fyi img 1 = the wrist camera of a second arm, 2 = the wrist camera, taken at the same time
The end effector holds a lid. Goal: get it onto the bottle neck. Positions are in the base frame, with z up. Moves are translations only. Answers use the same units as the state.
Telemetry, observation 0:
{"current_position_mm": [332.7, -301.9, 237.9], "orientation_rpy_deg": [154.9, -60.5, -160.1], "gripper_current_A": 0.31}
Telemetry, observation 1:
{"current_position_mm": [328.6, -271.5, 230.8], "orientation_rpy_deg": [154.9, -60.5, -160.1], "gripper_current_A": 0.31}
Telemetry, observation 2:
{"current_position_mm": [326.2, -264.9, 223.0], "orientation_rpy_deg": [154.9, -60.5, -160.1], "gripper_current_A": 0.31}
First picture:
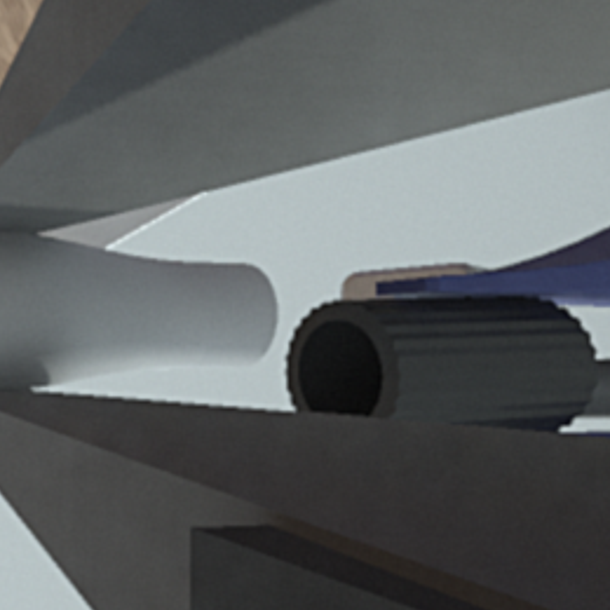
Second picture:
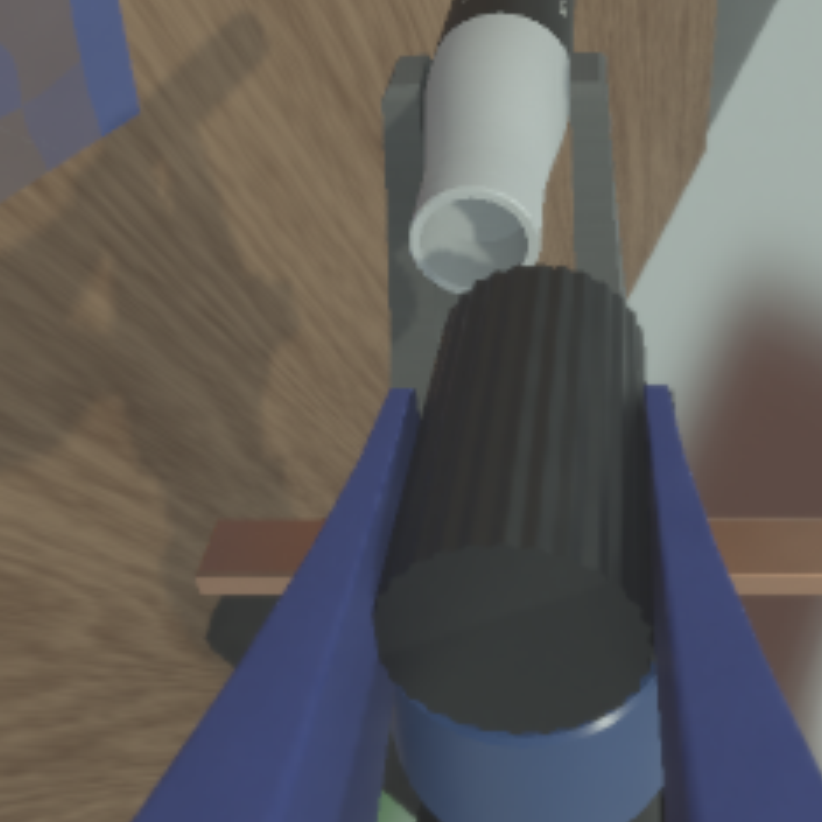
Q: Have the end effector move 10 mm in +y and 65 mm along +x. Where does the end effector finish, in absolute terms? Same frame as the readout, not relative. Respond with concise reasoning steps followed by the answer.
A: Now at [326.2, -264.9, 223.0]
Move by [65.0, 10.0, 0.0]
x: 326.2 + 65.0 = 391.2
y: -264.9 + 10.0 = -254.9
z: 223.0 + 0.0 = 223.0
=> [391.2, -254.9, 223.0]
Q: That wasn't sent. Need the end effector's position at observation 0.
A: [332.7, -301.9, 237.9]
